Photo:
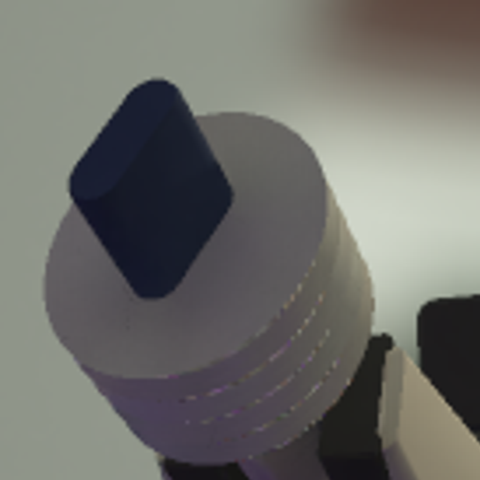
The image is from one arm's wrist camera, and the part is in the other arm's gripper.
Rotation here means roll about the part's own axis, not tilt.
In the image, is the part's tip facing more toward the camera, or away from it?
toward
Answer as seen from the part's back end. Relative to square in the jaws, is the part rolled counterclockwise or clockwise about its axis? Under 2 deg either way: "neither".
counterclockwise
